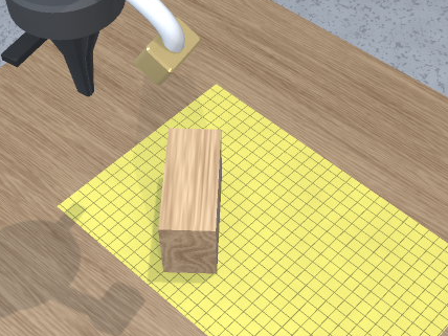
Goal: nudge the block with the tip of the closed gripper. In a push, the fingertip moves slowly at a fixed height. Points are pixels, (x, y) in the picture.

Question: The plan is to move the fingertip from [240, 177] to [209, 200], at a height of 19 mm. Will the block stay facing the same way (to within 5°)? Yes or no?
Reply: No
